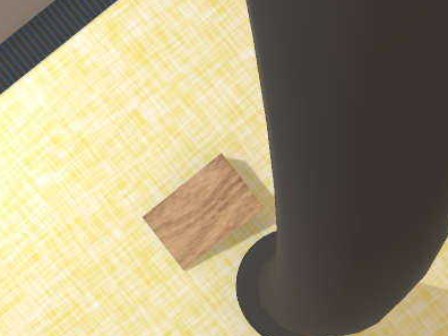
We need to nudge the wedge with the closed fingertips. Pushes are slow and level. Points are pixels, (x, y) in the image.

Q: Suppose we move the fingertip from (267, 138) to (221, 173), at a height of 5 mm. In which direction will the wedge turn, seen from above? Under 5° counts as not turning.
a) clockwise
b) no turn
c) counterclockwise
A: c

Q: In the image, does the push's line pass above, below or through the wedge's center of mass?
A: Above it

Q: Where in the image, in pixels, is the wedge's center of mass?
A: (212, 204)

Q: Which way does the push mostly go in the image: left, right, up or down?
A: left
